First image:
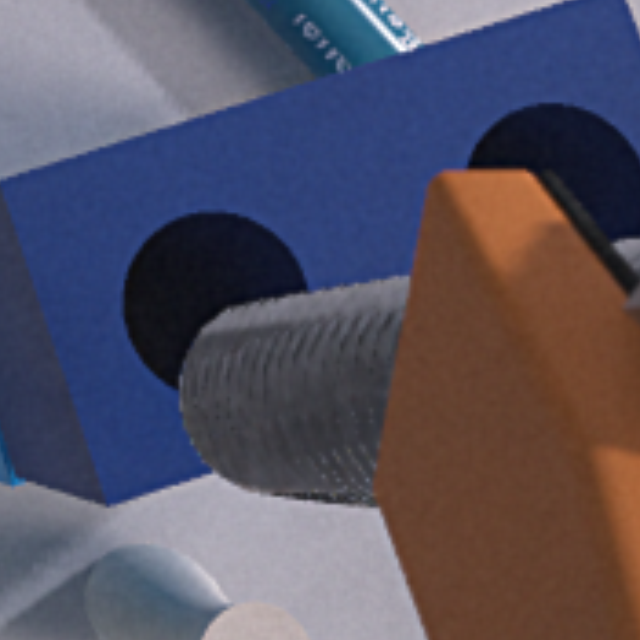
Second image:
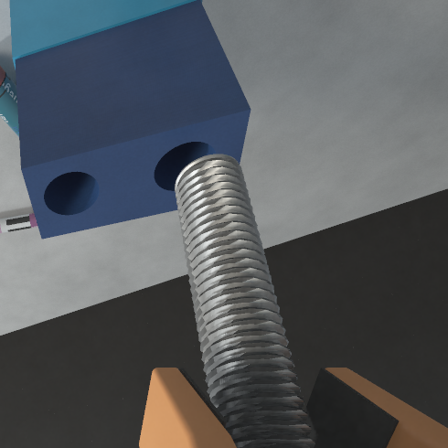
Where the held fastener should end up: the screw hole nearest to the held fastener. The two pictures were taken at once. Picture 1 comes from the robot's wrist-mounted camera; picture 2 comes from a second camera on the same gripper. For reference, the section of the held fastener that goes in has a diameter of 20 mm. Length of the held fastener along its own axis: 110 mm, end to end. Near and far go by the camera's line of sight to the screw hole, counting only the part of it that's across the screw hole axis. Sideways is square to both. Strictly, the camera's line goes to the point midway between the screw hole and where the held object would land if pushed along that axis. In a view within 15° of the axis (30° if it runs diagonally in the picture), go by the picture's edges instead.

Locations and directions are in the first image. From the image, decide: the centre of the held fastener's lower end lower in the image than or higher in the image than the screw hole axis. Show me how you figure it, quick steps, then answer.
Tip at [268, 397], screw hole at [216, 305]
Gap along the axis ≈ 17.9 mm
Pushed straight in, it lands at [224, 397]
Its miss has a component of 92.0 px toward the bottom of the picture
Scale that way ≈ 9.07 px/mm
Offset = 92.0 / 9.07 = 10.1 mm
Answer: Lower
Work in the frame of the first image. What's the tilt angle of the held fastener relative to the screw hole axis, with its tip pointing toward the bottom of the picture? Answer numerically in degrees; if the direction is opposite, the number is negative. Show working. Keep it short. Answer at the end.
Tip at [268, 397]
20 mm back along its center line: [348, 396]
If it were straight, that would be at [329, 397]
The difference has a component of 1.5 px toward the top of the picture
At about 11.18 px/mm, that's 1.5 / 11.18 = 0.1 mm
Its tail end leans asin(0.1 / 20) = 0° that way
Answer: 0
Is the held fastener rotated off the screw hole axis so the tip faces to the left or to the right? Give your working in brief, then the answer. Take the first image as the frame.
Tip at [268, 397]
20 mm back along its center line: [348, 396]
If it were straight, that would be at [329, 397]
The difference has a component of 18.8 px to the right
At about 10.97 px/mm, that's 18.8 / 10.97 = 1.7 mm
Its tail end leans asin(1.7 / 20) = 5° that way, so its tip points to the left
Answer: Left
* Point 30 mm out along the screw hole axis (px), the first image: [294, 290]
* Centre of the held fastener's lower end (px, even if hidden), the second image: [206, 178]
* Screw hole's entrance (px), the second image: [184, 167]
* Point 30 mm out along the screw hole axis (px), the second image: [203, 228]
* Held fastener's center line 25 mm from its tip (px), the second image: [219, 236]
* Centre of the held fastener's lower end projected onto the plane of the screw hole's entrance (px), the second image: [194, 142]
